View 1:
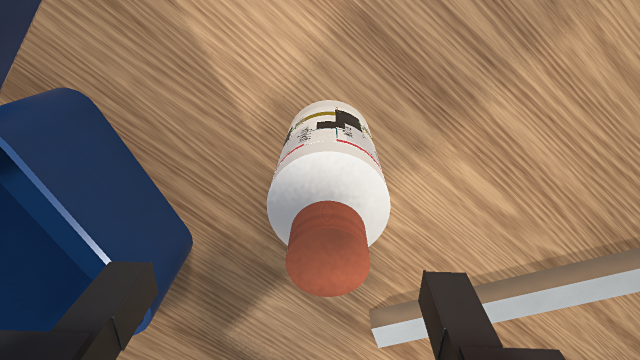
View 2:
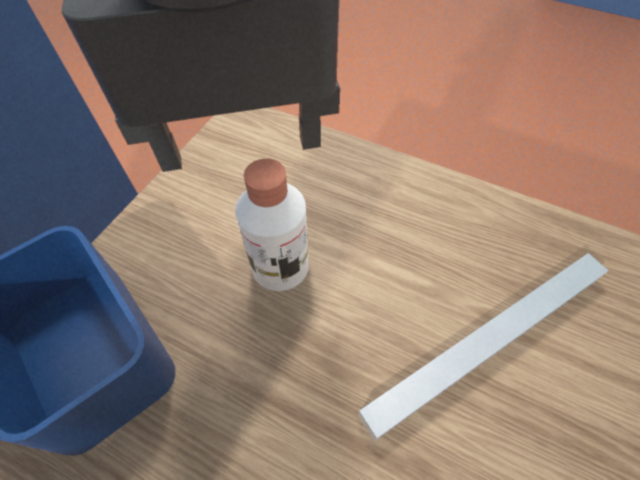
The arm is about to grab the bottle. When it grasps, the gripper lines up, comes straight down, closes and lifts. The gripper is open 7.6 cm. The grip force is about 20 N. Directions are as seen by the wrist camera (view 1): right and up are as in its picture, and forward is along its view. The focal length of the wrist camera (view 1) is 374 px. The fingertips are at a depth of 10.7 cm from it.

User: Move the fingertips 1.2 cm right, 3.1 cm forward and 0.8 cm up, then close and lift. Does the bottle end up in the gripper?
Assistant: Yes

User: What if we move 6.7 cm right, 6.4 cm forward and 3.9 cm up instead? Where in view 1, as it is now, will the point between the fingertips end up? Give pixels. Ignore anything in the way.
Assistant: [446, 158]

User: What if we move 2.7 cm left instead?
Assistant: [191, 281]

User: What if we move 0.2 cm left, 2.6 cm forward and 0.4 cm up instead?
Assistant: [286, 249]

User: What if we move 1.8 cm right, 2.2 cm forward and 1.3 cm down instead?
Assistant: [346, 300]

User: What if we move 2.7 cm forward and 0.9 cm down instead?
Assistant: [293, 285]

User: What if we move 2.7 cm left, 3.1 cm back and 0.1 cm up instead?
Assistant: [139, 317]
